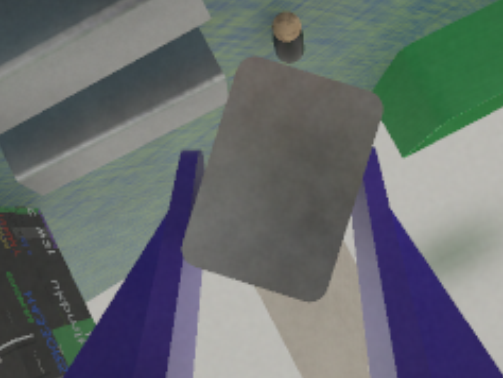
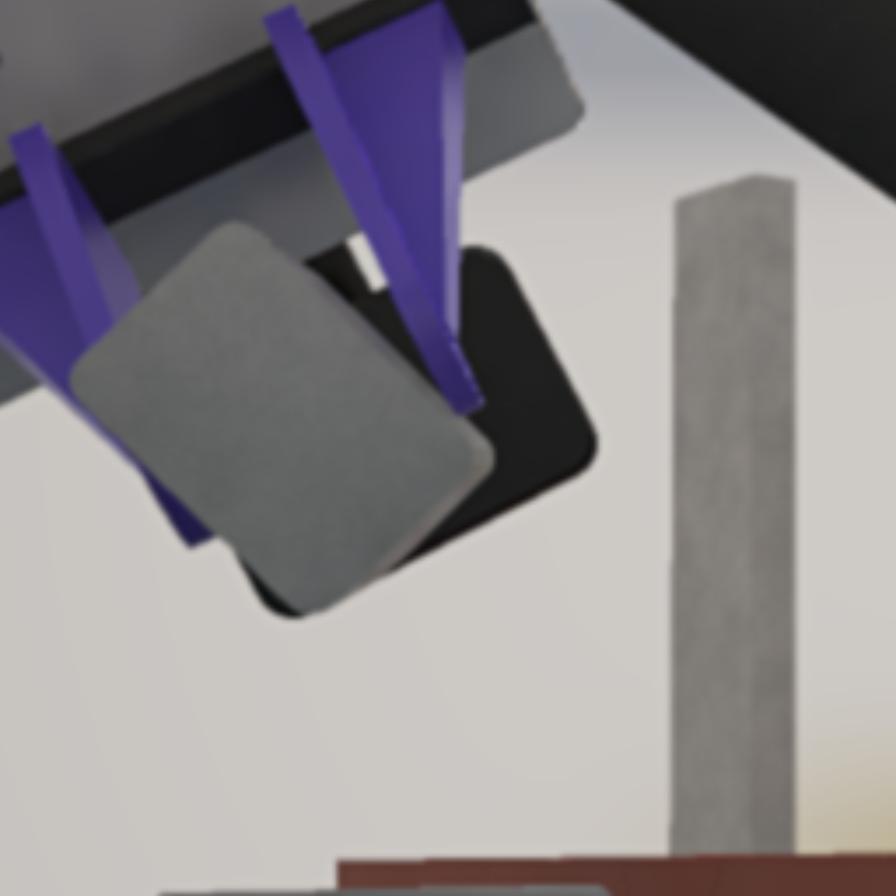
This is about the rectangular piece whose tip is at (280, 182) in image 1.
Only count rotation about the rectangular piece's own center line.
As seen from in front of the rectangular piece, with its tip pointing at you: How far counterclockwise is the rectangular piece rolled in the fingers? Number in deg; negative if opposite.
18
